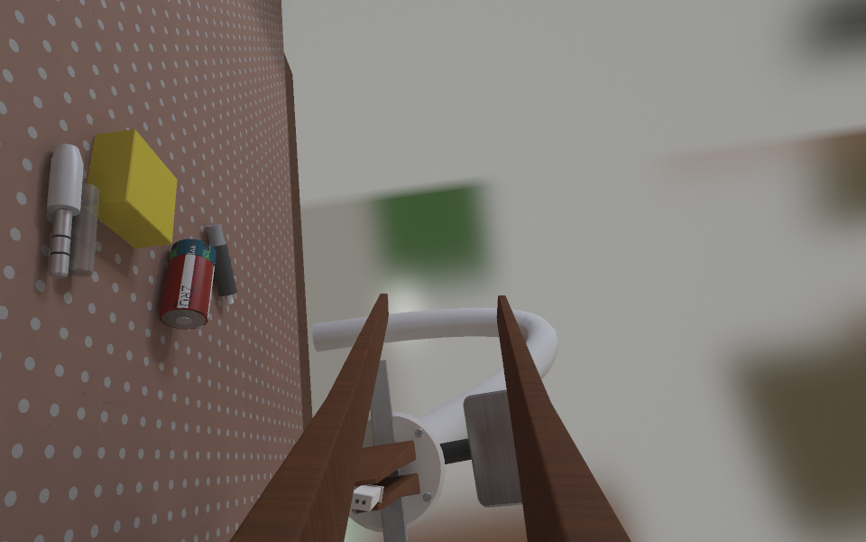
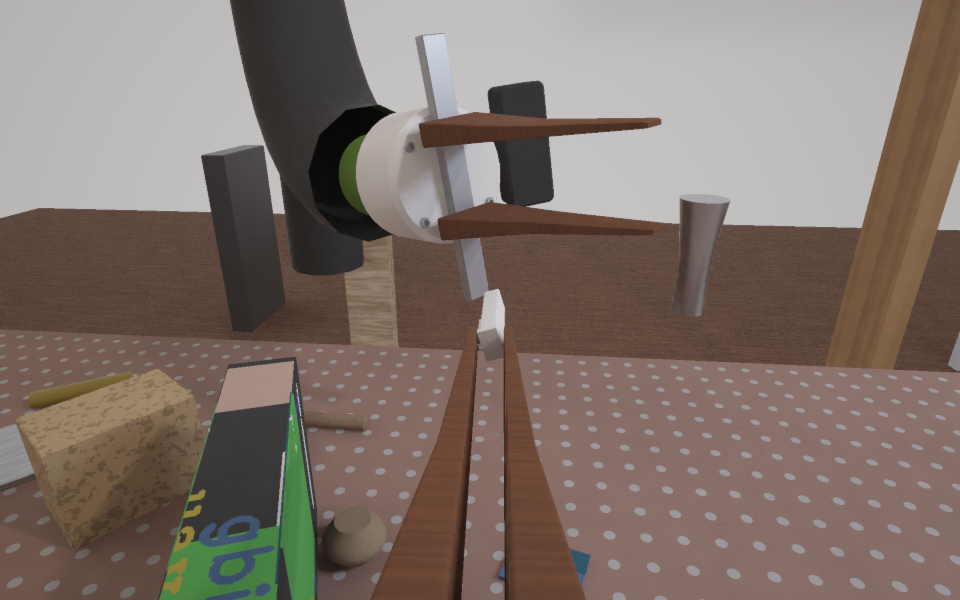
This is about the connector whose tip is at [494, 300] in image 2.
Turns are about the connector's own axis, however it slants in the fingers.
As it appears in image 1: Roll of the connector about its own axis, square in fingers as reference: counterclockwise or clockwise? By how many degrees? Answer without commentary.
clockwise, 17°
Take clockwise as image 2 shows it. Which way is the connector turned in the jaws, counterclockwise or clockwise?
counterclockwise
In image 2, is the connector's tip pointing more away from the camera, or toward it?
away
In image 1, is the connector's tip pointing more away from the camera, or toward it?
toward
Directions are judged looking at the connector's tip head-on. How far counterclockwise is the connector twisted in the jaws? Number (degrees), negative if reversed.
-17
